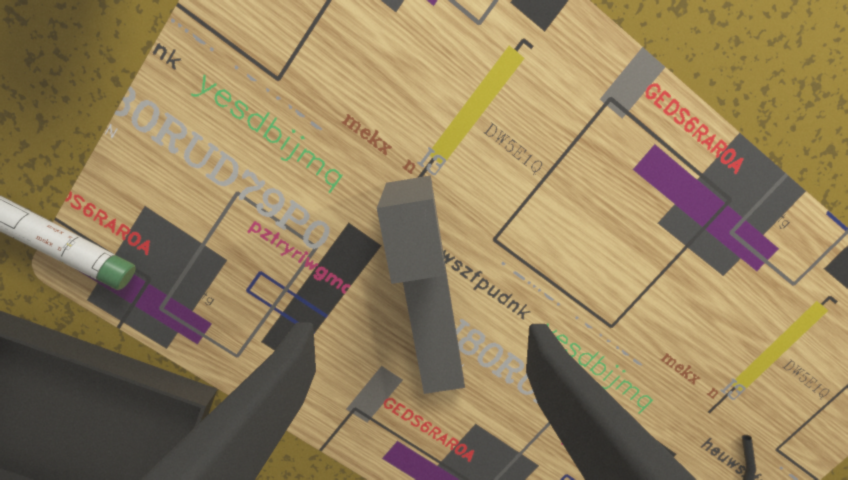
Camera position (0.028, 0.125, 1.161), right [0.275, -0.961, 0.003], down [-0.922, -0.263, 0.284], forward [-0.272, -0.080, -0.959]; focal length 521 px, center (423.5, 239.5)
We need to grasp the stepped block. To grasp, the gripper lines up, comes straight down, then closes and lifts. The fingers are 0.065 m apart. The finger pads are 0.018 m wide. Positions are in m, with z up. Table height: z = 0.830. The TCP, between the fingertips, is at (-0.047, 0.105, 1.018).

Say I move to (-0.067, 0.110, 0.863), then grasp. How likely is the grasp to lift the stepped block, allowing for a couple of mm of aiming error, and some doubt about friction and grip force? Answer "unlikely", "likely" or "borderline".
likely
